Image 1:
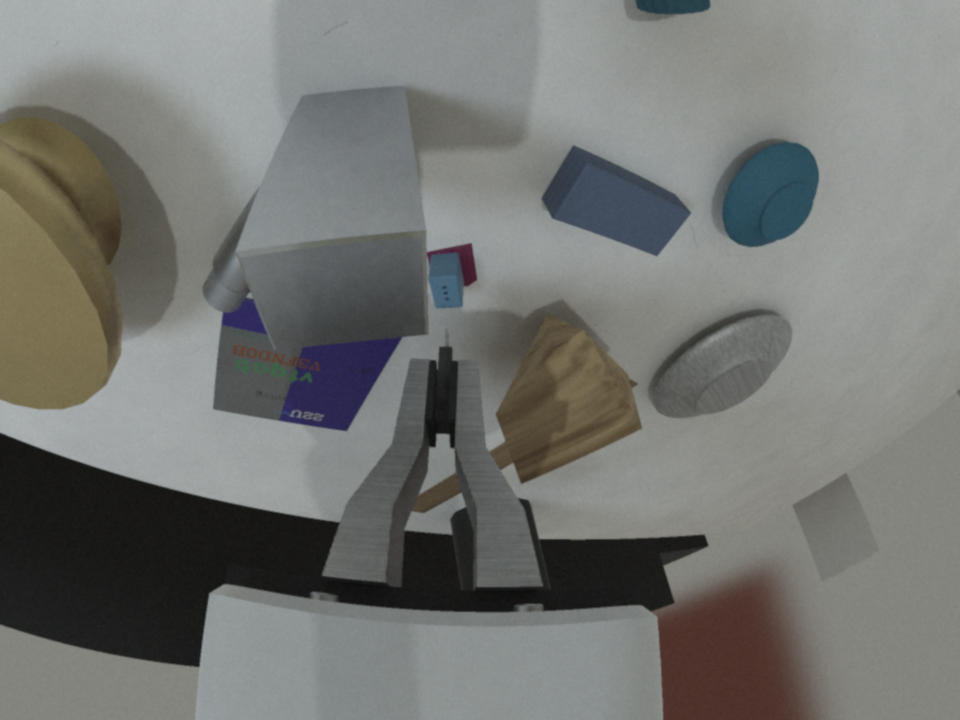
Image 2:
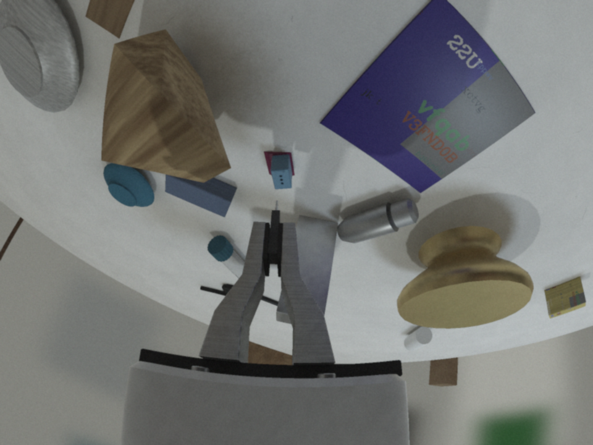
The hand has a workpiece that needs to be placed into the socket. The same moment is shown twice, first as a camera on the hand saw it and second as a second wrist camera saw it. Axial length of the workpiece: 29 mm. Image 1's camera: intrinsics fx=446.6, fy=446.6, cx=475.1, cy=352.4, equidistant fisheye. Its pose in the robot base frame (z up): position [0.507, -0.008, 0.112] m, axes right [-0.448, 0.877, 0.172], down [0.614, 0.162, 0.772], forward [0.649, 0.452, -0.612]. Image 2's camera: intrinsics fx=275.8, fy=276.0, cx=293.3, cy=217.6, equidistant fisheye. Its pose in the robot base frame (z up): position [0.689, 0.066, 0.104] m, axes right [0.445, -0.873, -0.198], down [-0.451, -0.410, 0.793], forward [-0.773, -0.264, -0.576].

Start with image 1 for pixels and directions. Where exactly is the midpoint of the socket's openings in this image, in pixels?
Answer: (445, 293)
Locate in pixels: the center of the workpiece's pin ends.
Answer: (447, 335)
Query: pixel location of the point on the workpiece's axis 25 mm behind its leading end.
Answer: (443, 413)
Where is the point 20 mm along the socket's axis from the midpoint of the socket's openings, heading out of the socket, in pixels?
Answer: (441, 344)
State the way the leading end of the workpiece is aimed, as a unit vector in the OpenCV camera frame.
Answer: [0.00, -0.82, 0.57]
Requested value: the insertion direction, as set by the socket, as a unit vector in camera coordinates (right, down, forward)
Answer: [0.01, -0.80, 0.60]
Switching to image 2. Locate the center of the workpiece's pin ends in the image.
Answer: (277, 204)
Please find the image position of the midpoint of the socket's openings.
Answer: (281, 179)
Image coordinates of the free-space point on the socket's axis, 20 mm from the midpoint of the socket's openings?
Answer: (279, 211)
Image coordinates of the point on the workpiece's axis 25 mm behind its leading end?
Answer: (273, 250)
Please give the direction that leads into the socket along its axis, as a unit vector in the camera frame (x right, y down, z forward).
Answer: [0.01, -0.80, 0.60]
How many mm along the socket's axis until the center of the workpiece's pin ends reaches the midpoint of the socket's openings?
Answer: 16.5 mm
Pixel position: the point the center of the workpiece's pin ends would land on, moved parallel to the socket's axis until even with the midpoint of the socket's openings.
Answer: (278, 179)
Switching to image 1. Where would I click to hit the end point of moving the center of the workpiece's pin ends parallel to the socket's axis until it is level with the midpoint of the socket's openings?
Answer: (450, 294)
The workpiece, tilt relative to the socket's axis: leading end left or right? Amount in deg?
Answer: Left, 1°
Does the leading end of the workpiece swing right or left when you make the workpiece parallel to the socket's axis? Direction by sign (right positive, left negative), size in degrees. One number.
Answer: 1
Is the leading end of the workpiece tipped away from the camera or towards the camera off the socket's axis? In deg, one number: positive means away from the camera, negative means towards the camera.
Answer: -2
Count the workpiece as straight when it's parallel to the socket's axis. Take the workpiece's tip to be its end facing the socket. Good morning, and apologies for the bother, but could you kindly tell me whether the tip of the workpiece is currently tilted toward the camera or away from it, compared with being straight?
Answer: Toward
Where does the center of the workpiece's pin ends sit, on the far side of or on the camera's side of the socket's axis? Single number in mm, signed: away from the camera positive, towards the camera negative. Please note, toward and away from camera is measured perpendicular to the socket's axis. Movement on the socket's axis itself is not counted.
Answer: 0.2
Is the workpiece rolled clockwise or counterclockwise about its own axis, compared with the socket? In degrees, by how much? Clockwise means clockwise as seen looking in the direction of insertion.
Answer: Clockwise, 8°
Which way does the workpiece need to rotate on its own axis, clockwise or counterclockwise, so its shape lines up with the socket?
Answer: Counterclockwise
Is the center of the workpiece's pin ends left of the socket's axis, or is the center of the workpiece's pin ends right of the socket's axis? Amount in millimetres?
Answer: Right, 1.3 mm
